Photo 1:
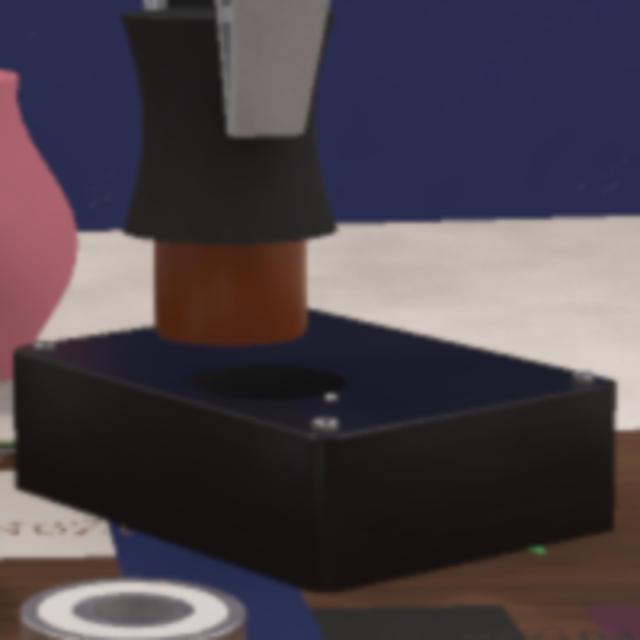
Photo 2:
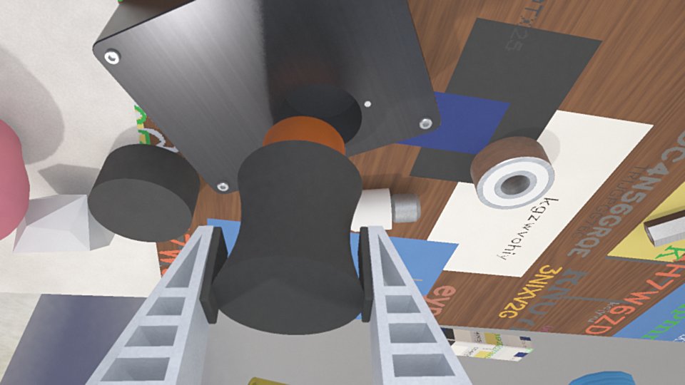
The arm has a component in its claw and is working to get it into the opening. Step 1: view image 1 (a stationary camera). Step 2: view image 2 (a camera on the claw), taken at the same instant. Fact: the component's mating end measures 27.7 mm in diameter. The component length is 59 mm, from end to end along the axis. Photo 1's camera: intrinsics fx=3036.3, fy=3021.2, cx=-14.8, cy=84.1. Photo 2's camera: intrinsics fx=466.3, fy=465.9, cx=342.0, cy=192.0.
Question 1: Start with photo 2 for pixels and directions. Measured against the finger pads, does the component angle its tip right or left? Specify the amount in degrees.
2° right

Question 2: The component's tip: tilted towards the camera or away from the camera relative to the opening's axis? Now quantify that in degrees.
0°

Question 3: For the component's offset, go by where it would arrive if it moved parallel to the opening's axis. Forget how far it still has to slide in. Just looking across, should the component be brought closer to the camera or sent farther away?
closer

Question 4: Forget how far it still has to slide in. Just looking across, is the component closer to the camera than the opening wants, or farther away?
farther away

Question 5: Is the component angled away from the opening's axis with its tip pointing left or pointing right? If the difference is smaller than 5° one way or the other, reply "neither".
neither
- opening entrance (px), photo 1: [268, 381]
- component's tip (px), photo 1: [230, 333]
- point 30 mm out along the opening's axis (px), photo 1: [268, 218]
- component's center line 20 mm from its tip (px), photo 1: [229, 224]
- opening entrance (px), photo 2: [320, 119]
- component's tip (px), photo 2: [304, 147]
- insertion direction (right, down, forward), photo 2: [-0.03, -0.74, 0.68]
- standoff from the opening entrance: 8.2 mm
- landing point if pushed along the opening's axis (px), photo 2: [305, 131]
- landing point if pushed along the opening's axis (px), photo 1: [230, 377]
